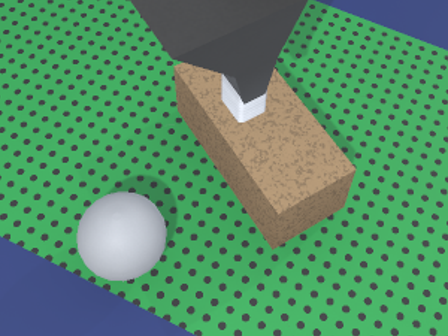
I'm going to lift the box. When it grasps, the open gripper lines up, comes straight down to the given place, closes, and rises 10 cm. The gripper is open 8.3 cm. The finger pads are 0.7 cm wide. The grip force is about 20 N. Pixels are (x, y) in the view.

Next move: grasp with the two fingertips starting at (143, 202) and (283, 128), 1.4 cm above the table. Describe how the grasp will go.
A finger hits the box on the way in.
